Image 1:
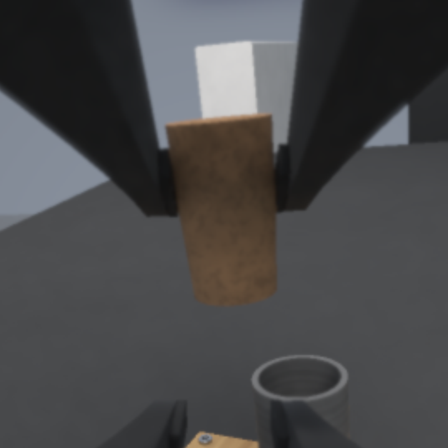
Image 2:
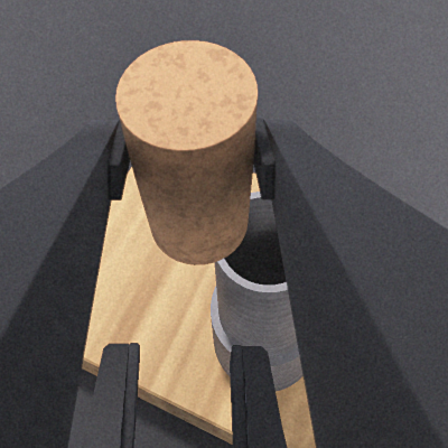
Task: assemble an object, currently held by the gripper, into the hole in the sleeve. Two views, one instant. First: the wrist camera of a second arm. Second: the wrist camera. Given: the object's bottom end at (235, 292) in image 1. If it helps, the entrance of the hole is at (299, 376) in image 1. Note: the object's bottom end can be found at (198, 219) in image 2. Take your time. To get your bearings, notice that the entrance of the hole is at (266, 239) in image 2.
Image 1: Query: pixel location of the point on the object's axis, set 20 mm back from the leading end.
(226, 199)

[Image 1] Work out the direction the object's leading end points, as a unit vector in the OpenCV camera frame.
[0.09, 0.94, 0.33]

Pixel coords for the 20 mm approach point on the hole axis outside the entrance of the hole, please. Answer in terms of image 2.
(268, 190)

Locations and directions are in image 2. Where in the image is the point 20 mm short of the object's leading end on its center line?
(192, 154)

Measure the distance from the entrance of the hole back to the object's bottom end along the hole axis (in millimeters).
27

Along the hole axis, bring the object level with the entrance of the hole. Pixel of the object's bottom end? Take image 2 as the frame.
(205, 283)

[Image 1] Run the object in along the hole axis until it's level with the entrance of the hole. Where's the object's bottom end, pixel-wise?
(246, 401)

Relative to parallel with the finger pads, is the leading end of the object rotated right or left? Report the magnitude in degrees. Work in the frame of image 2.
3° right

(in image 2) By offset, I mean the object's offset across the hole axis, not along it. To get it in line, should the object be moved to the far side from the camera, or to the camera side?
To the far side from the camera, 10 mm.

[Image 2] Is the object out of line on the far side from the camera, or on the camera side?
On the camera side, 10 mm.

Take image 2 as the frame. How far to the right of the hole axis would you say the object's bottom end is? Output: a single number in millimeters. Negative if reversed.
-13

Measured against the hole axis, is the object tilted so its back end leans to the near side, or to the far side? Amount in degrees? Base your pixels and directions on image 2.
2° to the far side

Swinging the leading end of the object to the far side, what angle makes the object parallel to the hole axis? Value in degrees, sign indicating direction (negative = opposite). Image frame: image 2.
2
